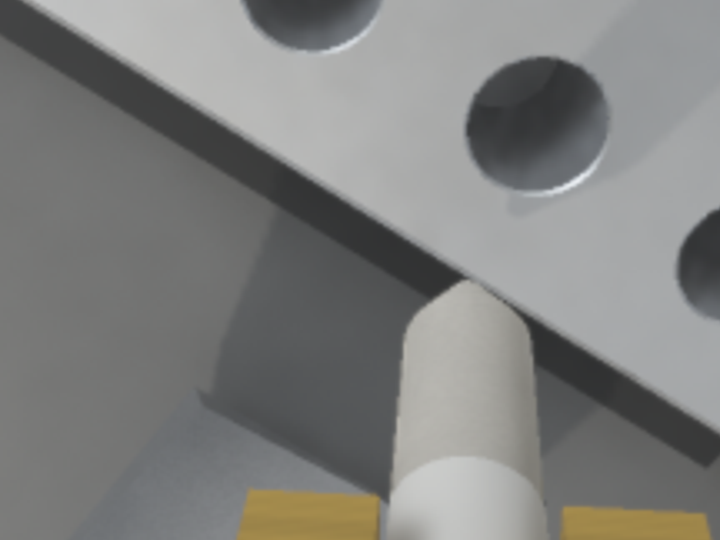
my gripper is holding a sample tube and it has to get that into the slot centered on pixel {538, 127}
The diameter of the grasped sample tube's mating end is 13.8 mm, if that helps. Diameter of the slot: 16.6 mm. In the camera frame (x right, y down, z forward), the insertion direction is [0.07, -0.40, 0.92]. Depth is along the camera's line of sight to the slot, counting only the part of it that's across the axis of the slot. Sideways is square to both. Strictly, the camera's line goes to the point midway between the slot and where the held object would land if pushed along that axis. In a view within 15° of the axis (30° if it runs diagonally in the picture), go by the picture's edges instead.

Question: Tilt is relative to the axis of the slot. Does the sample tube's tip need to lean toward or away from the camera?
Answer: It needs to lean away from the camera.
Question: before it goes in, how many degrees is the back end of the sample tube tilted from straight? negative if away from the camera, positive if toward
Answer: -3°
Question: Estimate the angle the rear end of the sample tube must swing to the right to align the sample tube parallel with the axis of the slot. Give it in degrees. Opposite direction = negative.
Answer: +7
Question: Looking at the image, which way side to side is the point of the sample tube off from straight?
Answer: Right
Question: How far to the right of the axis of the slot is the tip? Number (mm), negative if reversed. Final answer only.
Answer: -13.9
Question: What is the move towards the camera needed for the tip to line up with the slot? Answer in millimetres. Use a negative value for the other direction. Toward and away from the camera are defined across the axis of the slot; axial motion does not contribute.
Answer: +13.7
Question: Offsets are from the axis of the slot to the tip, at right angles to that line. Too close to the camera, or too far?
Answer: Too far.
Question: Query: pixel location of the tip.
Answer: [467, 293]
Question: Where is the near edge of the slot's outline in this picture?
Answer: [517, 62]
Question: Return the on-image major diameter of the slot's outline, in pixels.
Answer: 145 px
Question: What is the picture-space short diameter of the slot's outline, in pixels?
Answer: 131 px
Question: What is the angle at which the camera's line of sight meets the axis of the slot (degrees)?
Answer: 19 deg
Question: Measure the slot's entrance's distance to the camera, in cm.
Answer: 15.4 cm
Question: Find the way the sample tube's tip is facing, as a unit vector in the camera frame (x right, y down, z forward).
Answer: [0.16, -0.47, 0.87]
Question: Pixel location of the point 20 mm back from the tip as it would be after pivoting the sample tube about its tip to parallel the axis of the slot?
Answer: [485, 373]
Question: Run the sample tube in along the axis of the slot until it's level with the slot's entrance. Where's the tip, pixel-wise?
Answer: [460, 263]
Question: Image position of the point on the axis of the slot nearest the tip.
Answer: [549, 150]
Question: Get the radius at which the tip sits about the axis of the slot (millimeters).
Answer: 19.5 mm
